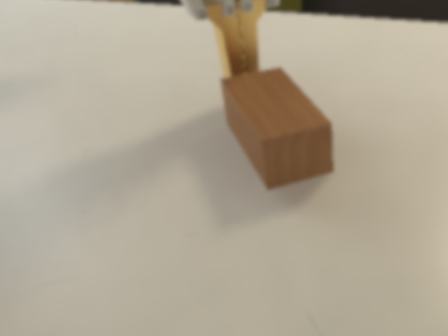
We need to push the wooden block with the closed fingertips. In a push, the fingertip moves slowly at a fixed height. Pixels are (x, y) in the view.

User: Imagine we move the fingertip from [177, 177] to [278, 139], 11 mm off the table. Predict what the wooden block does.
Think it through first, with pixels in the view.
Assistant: In the view, it goes mostly right.
The center of mass is at [274, 123]. Projected to the push's height, it's at [275, 129].
The push's line passes below the center of mass.
Pushing right, below the center of mass, turns it counterclockwise.
Answer: It slides, and turns counterclockwise by about 25° (seen from above).
